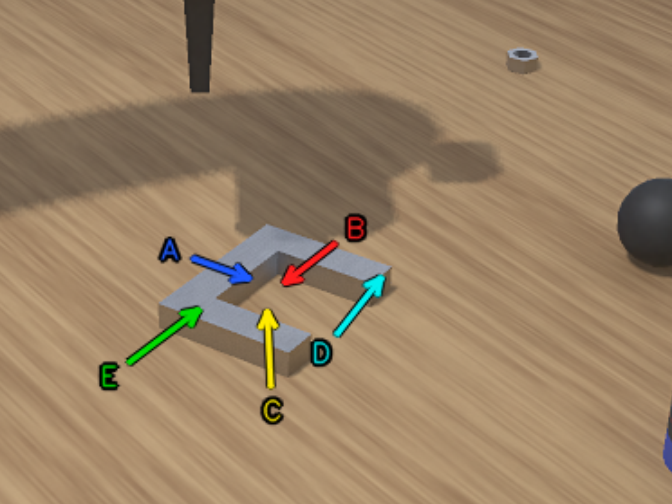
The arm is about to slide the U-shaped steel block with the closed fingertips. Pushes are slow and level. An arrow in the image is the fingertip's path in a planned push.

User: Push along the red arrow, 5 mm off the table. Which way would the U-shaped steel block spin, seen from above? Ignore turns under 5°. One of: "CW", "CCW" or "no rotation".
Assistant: no rotation
